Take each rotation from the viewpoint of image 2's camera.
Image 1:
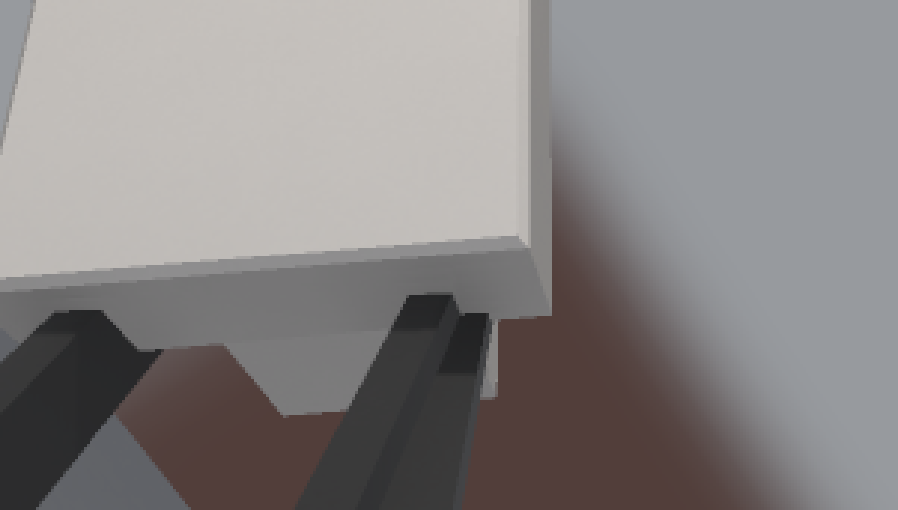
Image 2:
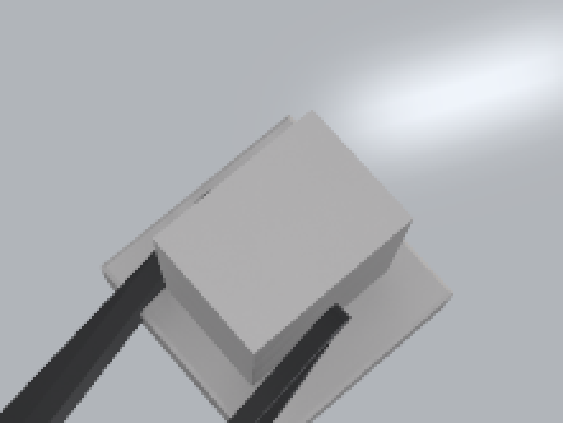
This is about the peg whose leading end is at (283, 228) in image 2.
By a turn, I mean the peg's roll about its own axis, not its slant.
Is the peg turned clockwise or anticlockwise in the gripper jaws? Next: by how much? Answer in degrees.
clockwise, 5.0 degrees
